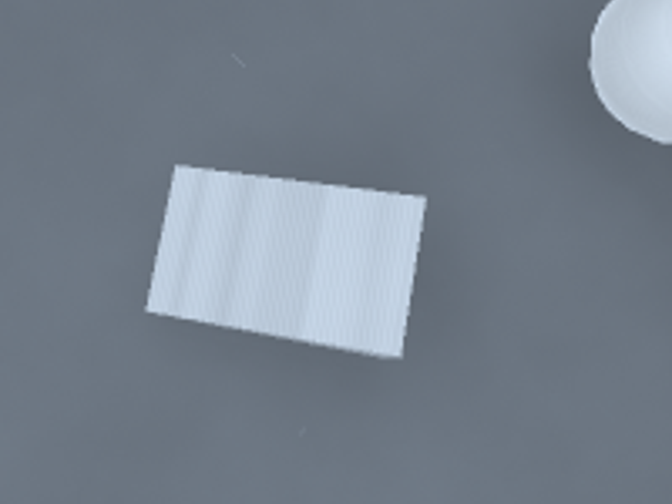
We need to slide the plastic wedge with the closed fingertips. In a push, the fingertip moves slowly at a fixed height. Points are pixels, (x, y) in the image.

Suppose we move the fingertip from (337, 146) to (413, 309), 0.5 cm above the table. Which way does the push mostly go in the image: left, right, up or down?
down

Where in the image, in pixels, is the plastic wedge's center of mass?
(313, 264)

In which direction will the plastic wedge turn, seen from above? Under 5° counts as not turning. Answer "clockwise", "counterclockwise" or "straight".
clockwise
